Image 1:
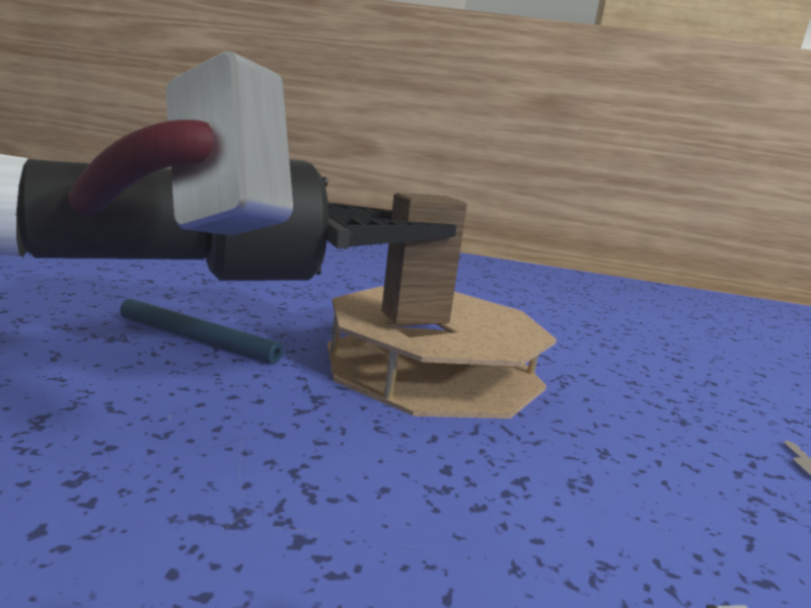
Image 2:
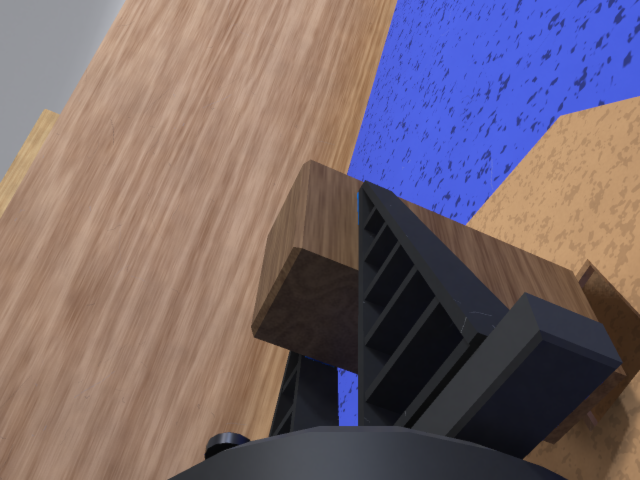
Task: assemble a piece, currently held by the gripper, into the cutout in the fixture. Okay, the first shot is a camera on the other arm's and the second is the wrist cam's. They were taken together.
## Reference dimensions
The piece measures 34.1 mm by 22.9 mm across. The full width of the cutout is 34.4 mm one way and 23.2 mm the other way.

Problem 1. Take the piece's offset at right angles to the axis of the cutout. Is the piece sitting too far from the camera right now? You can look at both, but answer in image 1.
Yes

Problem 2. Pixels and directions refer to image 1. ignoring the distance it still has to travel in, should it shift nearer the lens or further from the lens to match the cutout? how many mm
nearer the lens, 1.3 mm

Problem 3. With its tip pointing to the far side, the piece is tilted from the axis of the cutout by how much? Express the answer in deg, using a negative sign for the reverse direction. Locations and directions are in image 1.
1

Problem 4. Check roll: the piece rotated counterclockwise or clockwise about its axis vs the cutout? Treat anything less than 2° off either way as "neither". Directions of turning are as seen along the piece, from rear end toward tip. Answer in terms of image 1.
clockwise

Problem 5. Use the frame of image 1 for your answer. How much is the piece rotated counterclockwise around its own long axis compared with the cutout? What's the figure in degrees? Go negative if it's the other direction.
-10

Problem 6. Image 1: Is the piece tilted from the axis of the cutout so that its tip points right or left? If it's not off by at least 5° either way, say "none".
none
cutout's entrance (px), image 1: (422, 327)
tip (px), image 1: (415, 318)
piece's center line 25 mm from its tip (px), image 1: (420, 277)
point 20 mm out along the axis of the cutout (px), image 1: (427, 294)
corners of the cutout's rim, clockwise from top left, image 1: (387, 323), (434, 319), (457, 331), (409, 336)
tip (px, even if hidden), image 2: (568, 354)
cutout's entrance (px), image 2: (588, 338)
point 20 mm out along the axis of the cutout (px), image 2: (514, 307)
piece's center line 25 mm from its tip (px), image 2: (473, 317)
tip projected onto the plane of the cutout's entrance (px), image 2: (584, 360)
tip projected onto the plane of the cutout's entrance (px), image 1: (414, 325)

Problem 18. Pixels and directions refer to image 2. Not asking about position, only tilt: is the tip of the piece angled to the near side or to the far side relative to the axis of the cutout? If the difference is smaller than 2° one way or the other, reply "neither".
neither

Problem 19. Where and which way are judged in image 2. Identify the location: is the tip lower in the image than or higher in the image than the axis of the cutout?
lower

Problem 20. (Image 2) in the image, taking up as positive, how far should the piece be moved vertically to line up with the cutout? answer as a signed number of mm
+5.2 mm
